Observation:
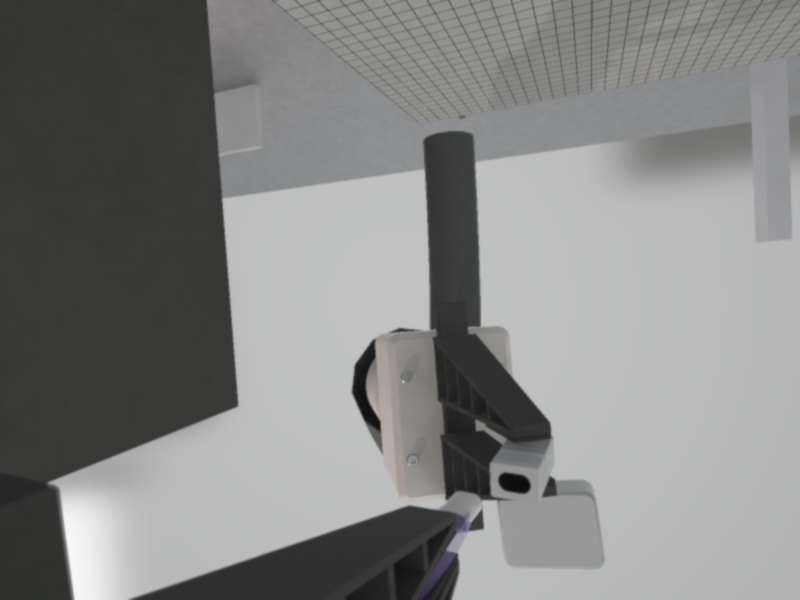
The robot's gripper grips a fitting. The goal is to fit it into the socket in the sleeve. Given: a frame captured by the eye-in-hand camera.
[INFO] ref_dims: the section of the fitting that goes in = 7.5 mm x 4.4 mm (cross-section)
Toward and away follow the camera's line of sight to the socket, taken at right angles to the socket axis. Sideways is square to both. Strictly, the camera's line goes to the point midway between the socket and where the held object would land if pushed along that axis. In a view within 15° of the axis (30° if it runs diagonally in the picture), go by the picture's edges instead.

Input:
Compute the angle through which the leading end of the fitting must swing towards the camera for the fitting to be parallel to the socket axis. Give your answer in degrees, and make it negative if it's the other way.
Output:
-4
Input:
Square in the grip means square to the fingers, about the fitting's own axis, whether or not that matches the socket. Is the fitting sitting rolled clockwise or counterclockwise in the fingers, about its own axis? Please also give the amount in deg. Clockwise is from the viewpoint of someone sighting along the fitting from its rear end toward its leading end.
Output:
0°
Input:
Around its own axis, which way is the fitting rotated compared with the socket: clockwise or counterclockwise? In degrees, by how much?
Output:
Counterclockwise, 1°
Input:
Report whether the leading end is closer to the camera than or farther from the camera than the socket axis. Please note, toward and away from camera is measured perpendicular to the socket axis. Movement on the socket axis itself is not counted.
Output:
Farther
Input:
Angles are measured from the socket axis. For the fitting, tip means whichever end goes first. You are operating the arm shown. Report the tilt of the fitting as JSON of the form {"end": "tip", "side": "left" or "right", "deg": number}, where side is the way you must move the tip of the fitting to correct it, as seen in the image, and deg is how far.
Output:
{"end": "tip", "side": "left", "deg": 4}
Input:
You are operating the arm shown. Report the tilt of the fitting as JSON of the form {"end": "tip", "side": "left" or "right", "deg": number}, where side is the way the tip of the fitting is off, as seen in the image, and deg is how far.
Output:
{"end": "tip", "side": "right", "deg": 4}
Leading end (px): [467, 500]
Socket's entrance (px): [514, 483]
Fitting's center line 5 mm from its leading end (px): [459, 511]
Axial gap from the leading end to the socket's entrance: 7.5 mm
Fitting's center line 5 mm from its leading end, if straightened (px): [461, 511]
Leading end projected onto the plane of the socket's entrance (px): [477, 487]
